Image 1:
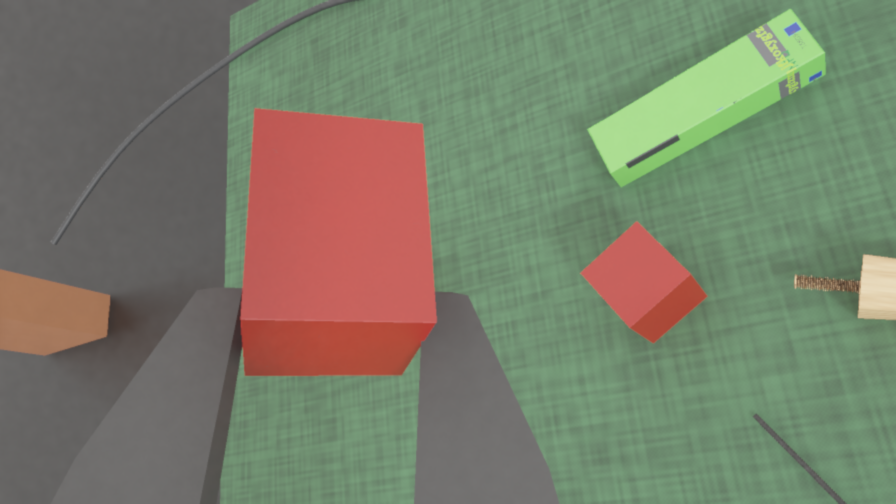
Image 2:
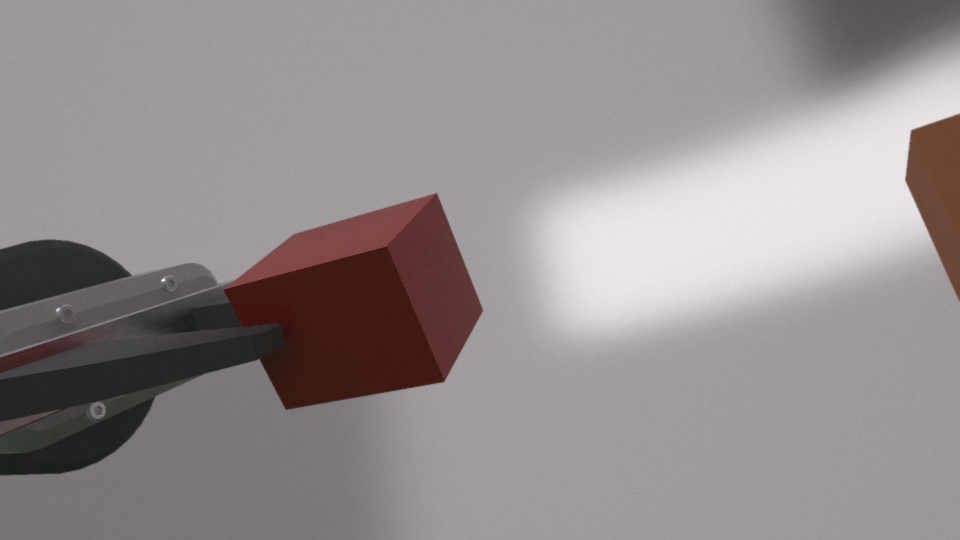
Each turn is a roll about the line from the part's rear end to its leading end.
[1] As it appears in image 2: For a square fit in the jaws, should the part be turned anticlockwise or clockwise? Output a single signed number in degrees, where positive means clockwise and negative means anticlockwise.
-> 14
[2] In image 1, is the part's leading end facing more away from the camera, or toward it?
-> Away
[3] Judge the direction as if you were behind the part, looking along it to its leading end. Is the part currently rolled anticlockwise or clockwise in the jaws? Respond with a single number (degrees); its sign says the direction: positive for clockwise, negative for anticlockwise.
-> 14
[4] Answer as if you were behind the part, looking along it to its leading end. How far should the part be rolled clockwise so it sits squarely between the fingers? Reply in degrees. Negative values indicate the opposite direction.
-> -14
